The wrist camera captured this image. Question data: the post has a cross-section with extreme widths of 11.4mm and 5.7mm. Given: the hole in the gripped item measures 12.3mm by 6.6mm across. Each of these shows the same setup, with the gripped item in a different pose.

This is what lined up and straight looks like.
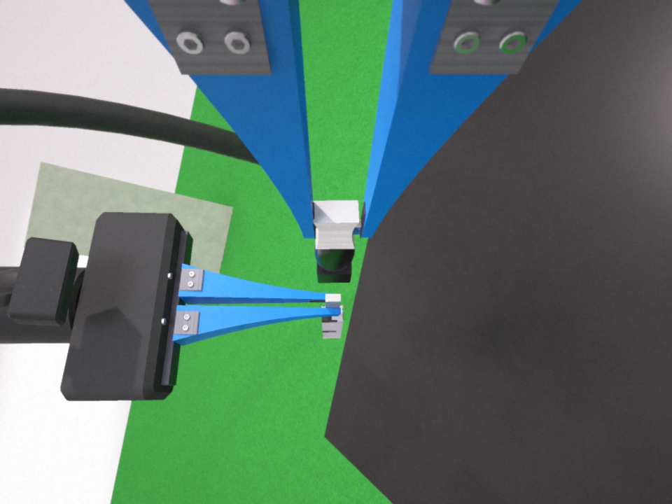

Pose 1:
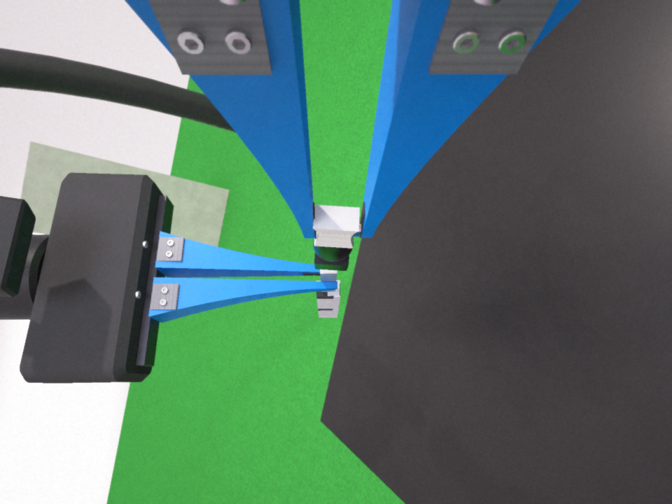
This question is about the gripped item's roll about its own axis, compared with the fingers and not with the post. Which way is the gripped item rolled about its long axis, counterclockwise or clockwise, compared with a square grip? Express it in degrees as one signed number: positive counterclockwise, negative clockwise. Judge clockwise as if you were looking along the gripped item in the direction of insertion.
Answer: -4
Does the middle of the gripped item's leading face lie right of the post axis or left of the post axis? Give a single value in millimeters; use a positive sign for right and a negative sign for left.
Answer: 1.6
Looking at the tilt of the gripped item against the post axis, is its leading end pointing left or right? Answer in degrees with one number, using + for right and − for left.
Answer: -1
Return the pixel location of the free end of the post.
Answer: x=328, y=269
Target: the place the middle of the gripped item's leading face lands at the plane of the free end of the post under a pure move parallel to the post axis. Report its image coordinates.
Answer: x=330, y=271
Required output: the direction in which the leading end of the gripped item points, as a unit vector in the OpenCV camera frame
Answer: [-0.04, 0.23, 0.97]
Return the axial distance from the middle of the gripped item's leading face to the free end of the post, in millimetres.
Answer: 26.5

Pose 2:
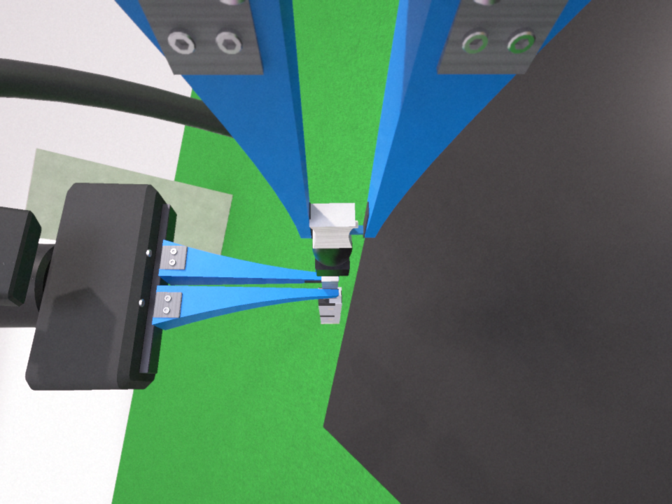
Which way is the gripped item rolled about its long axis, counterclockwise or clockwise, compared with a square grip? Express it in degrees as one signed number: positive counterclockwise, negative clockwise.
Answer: 0
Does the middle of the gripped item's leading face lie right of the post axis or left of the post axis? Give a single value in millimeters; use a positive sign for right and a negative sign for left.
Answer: 1.6
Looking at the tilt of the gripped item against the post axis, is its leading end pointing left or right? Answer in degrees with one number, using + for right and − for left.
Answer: 0
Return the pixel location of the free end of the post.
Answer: x=329, y=277
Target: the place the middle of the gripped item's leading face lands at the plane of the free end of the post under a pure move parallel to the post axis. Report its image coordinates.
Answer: x=332, y=278
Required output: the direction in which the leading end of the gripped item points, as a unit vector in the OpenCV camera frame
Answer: [-0.01, 0.29, 0.96]
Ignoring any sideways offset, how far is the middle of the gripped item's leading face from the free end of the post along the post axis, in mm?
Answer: Can't tell exactly from this far: roughly 27 to 54 mm. A closer look would help.

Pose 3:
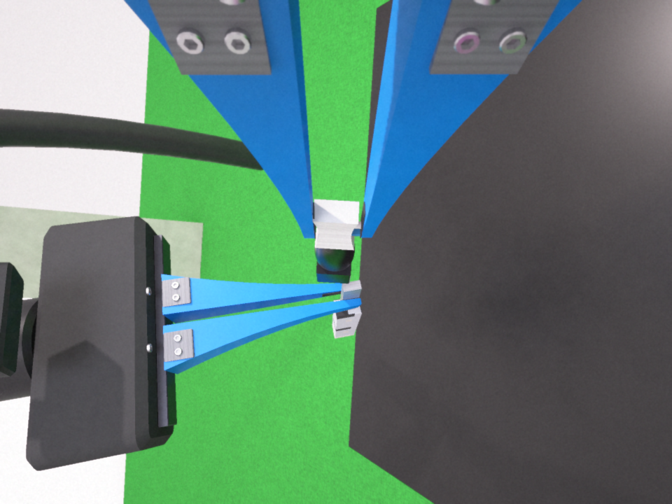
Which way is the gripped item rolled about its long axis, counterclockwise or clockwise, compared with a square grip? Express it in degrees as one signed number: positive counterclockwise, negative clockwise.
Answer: -4
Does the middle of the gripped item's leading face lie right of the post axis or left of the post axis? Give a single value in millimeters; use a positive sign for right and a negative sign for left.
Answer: -11.9
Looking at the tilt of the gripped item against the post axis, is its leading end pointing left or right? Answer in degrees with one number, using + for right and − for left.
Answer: 0
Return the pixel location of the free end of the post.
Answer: x=351, y=285
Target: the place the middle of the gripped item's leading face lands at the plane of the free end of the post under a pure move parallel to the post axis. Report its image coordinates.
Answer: x=333, y=277
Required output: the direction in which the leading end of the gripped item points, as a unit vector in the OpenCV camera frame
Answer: [-0.02, 0.35, 0.93]
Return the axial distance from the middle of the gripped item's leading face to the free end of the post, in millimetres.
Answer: 11.3

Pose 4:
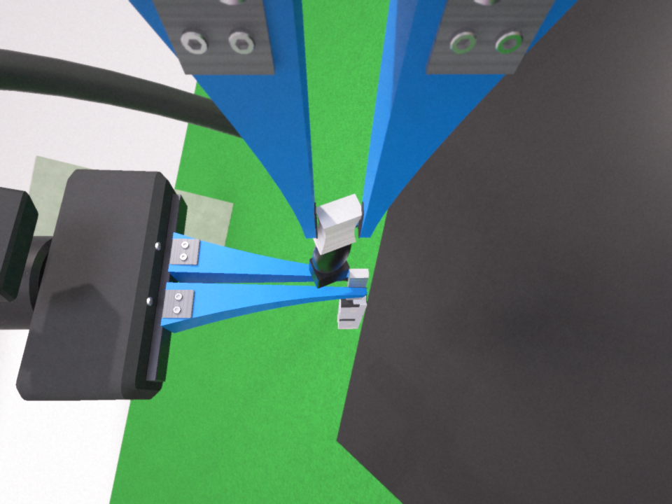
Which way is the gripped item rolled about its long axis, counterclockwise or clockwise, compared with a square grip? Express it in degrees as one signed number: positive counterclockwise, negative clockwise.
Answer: 23
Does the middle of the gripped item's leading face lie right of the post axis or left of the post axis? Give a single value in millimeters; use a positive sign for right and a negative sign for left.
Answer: -18.9
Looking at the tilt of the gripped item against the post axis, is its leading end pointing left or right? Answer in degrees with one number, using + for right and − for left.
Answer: -4
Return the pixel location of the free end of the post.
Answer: x=359, y=273
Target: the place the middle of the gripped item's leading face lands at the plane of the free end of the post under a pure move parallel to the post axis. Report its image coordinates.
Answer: x=327, y=274
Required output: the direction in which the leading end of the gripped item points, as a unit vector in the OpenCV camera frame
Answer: [-0.08, 0.37, 0.93]
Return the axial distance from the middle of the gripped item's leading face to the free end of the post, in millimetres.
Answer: 2.9
